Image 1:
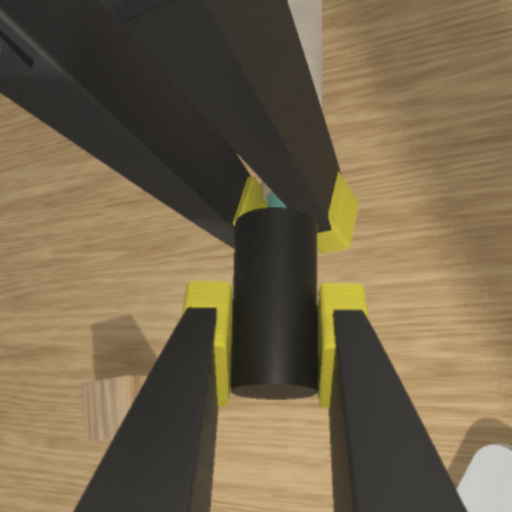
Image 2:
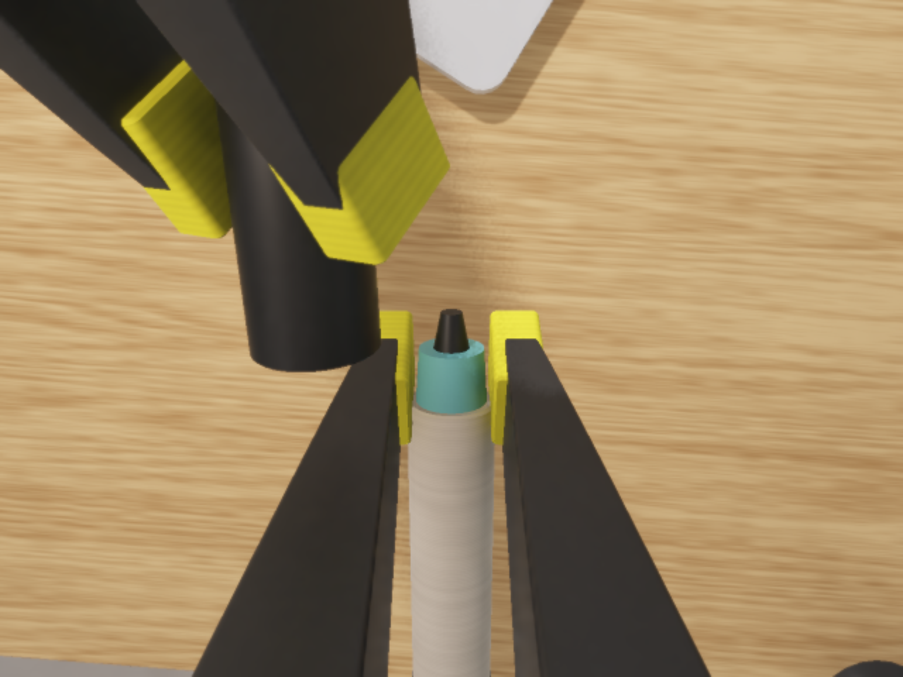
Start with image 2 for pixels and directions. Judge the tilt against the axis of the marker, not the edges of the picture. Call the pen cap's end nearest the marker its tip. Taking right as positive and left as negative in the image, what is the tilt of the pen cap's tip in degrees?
2°
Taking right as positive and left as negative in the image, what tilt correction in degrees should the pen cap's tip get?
-2°
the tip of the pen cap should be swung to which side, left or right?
left
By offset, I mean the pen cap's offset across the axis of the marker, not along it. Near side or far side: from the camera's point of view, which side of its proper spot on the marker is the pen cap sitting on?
Near side
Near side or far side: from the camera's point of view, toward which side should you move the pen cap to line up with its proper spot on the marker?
Far side
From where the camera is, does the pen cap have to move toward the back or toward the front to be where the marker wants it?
back
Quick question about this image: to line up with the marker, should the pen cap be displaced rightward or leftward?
It should be displaced rightward.
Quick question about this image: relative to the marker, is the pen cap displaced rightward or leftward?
It's displaced leftward.
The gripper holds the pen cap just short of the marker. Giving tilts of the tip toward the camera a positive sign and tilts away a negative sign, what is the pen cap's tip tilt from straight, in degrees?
-2°
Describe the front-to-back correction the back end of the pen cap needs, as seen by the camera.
Leaning away from the camera
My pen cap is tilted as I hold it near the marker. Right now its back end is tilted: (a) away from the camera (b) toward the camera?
b
